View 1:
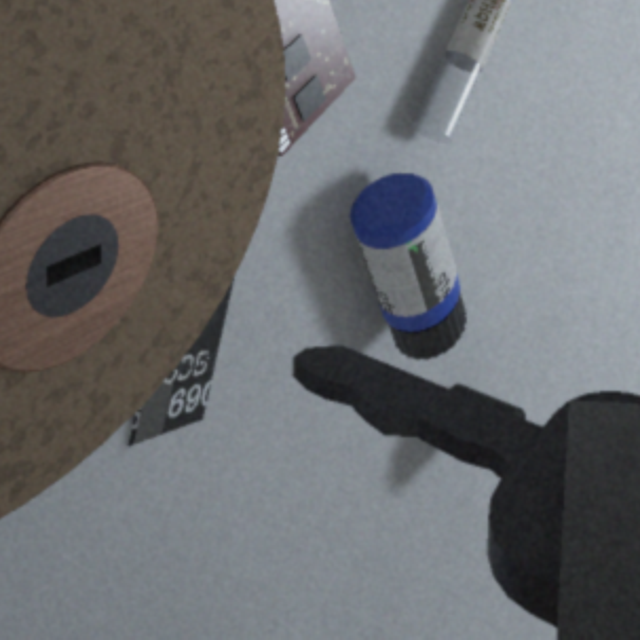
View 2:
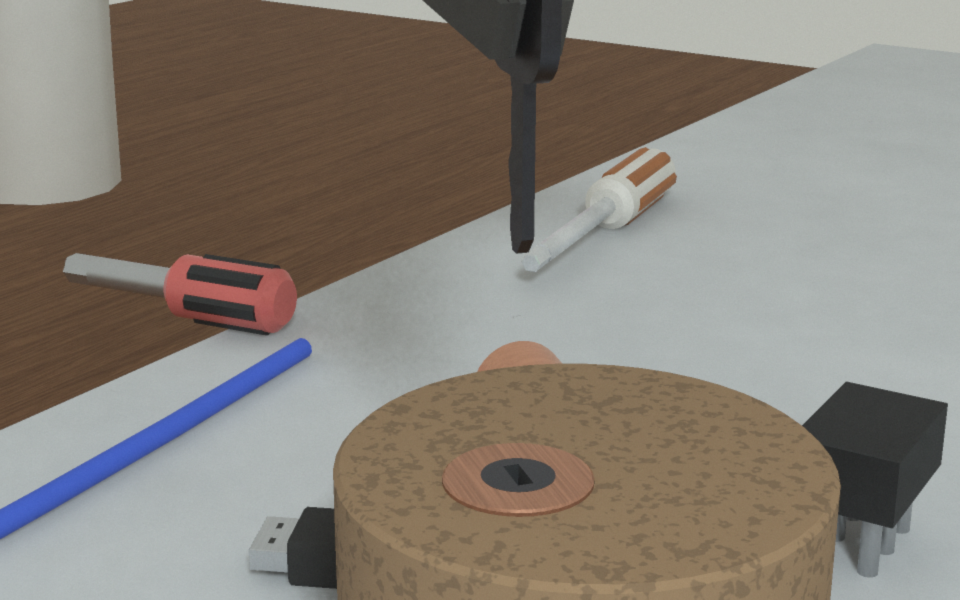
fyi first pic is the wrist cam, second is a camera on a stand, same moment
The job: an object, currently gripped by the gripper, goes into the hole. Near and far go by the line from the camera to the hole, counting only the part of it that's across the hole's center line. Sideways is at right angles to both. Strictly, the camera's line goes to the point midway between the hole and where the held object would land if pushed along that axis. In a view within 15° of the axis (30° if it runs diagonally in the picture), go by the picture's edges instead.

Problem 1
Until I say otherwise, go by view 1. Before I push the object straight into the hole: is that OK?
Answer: Yes. It's lined up and straight, so push it straight in.
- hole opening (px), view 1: (74, 264)
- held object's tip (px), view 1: (299, 361)
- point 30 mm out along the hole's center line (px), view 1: (231, 332)
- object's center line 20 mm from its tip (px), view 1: (448, 426)
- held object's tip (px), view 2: (520, 251)
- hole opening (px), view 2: (518, 474)
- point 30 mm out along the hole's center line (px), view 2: (519, 311)
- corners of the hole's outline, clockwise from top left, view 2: (502, 466), (518, 464), (533, 483), (517, 485)
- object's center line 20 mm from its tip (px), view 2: (521, 131)
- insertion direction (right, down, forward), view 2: [0.00, 0.94, 0.34]
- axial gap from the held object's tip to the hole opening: 0.041 m
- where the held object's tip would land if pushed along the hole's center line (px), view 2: (518, 474)
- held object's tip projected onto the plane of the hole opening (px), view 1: (74, 264)
